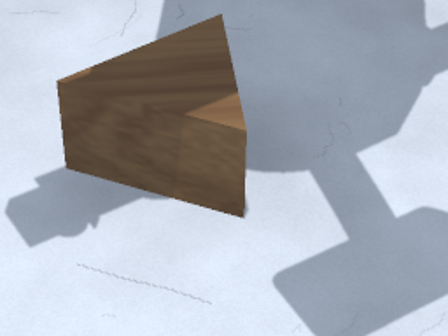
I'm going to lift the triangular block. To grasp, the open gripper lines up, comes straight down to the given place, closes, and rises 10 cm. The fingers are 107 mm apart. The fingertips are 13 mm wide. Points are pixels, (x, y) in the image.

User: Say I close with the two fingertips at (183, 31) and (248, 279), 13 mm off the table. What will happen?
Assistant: It's held firmly, and lifts cleanly.
